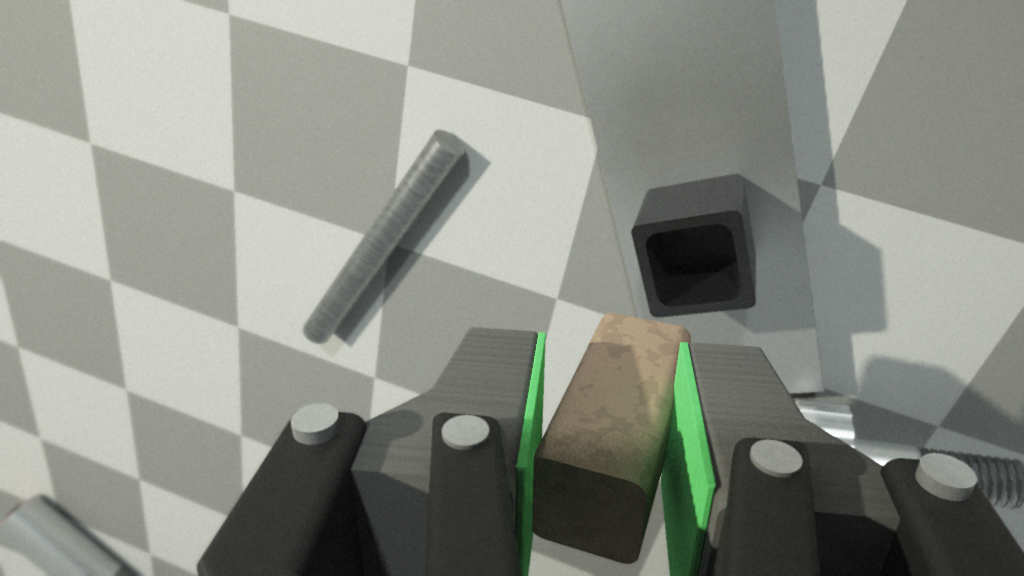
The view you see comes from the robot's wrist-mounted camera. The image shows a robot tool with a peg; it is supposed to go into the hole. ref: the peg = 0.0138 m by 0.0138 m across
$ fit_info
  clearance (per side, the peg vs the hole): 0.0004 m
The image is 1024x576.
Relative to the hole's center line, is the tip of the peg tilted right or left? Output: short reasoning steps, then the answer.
Tip at [642, 356]
30 mm back along its center line: [589, 498]
If it were straight, that would be at [606, 496]
The difference has a component of 16.5 px left
At about 8.6 px/mm, that's 16.5 / 8.6 = 1.9 mm
Its tail end leans asin(1.9 / 30) = 4° that way, so its tip points right
Final answer: right
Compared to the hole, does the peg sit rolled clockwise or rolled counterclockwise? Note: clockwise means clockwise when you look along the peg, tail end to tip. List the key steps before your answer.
Across its tip, its midline runs from [598, 347] to [687, 366]
Matched to the hole, that would run from [600, 358] to [686, 354]
So it's rolled about 17° clockwise
Final answer: clockwise
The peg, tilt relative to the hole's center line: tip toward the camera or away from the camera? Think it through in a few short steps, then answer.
Tip at [642, 356]
30 mm back along its center line: [589, 498]
If it were straight, that would be at [606, 496]
The difference has a component of 7.2 px away from the camera
At about 6.09 px/mm, that's 7.2 / 6.09 = 1.2 mm
Its tail end leans asin(1.2 / 30) = 2° that way, so its tip points toward the camera
Final answer: toward
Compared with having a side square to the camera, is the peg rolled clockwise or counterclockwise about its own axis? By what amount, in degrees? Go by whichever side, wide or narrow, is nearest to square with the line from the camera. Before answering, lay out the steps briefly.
Across its tip, its midline runs from [598, 347] to [687, 366]
Square to the camera, that would run from [600, 340] to [685, 373]
So it's rolled about 11° counterclockwise
Final answer: 11° counterclockwise
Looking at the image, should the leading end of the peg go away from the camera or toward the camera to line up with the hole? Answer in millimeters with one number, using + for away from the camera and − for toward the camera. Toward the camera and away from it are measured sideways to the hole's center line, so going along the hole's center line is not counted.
-6.7
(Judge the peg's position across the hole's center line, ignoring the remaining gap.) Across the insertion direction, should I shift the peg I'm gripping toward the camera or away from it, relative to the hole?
I should shift it toward the camera.
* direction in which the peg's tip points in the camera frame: [0.36, -0.48, 0.80]
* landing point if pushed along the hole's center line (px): [658, 294]
